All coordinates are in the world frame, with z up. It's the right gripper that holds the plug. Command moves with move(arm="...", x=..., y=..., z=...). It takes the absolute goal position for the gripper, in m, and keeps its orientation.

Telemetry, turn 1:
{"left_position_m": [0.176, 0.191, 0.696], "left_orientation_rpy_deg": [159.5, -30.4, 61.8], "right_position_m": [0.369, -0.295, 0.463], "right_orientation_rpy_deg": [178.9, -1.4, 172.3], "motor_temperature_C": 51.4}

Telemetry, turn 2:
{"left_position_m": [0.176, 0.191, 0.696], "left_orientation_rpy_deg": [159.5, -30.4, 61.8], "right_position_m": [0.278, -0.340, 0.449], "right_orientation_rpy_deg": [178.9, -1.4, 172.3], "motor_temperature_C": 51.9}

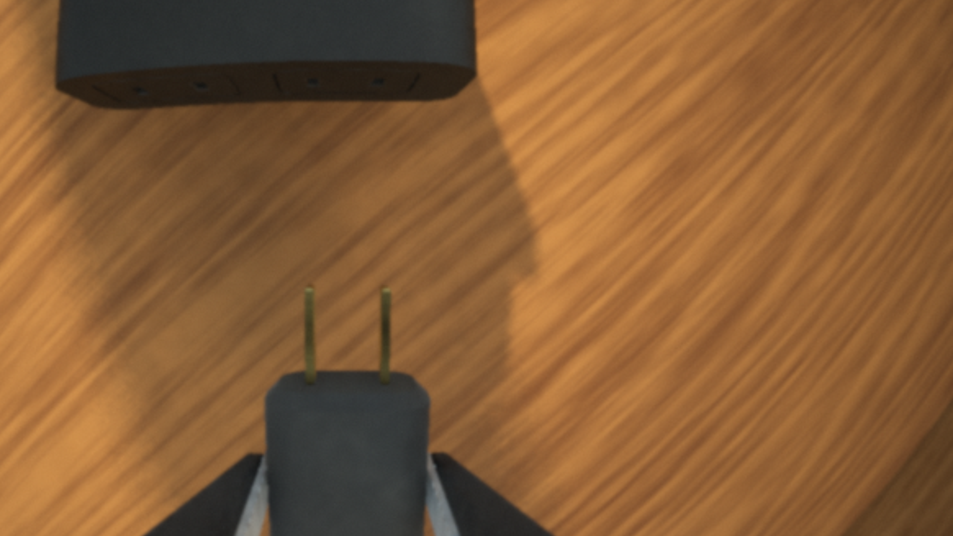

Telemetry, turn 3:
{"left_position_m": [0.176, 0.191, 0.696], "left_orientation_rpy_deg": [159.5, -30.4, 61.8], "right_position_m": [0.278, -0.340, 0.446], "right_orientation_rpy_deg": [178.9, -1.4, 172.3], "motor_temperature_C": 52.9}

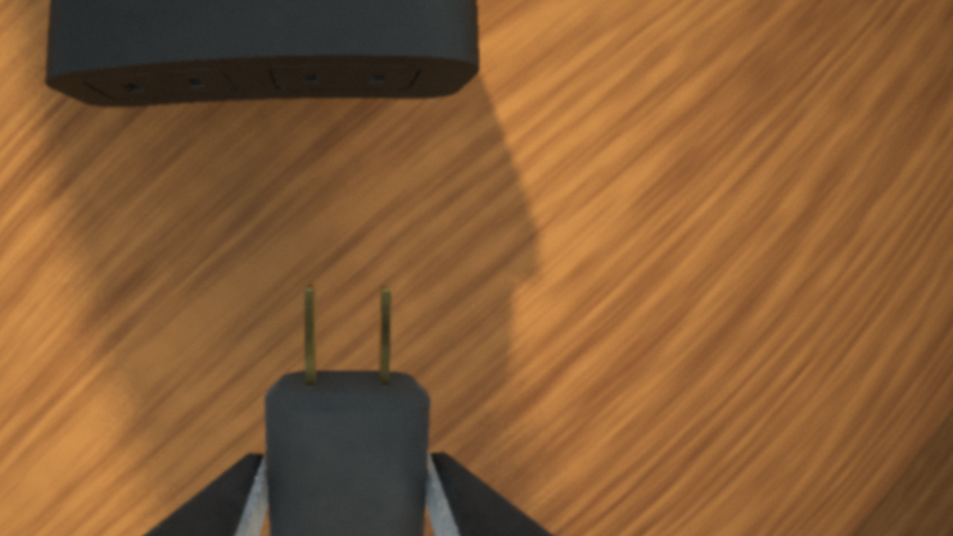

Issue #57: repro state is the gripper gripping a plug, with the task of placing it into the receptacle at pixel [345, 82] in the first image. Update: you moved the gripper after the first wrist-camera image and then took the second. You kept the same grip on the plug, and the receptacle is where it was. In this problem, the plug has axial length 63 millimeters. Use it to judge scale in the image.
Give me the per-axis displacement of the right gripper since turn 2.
[0.000, 0.000, -0.003]
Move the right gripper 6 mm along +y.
move(arm="right", x=0.278, y=-0.334, z=0.446)
